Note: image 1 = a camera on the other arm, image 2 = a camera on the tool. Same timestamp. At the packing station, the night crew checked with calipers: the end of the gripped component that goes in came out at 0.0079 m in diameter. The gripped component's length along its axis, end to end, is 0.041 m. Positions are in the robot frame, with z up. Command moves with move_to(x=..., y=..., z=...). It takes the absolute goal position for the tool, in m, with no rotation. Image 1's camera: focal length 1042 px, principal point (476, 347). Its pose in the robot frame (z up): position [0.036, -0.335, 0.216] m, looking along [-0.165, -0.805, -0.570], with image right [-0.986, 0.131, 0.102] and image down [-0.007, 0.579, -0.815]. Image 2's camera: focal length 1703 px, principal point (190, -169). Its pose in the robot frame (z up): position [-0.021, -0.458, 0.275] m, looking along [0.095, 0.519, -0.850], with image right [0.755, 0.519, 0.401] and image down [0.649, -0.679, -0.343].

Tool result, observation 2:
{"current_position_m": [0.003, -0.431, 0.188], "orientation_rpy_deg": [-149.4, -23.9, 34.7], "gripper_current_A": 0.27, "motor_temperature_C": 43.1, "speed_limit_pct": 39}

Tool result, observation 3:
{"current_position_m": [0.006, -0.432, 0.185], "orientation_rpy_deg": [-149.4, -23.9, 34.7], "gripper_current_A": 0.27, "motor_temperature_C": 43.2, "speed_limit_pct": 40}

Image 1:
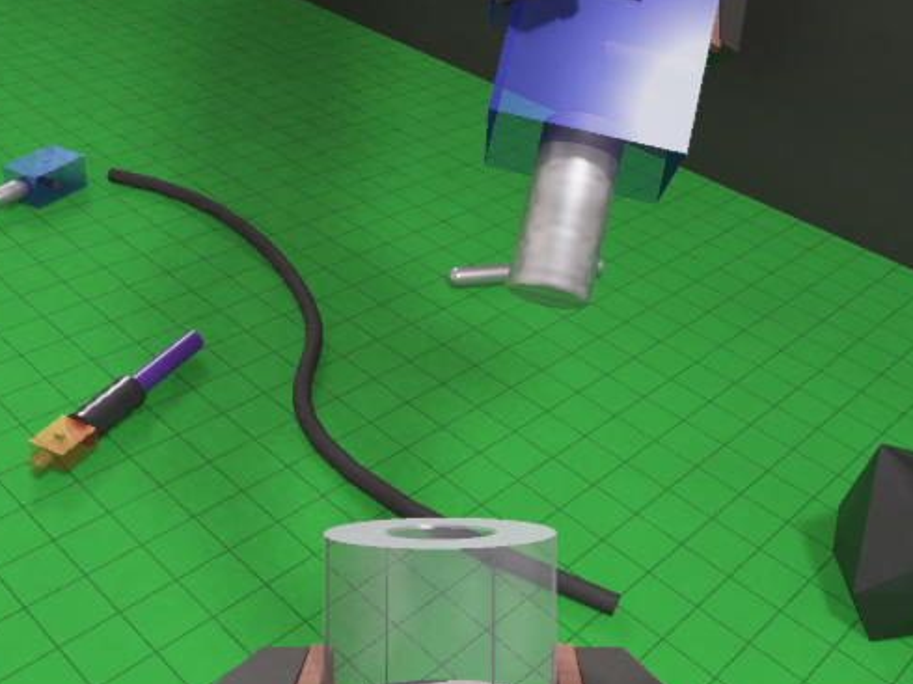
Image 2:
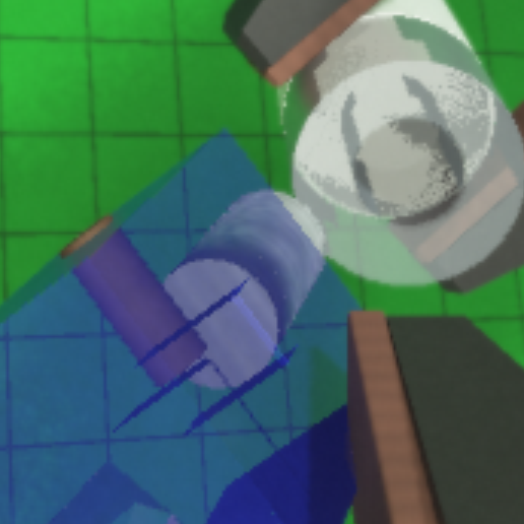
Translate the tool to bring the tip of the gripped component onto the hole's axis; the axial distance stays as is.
move_to(x=0.017, y=-0.427, z=0.189)
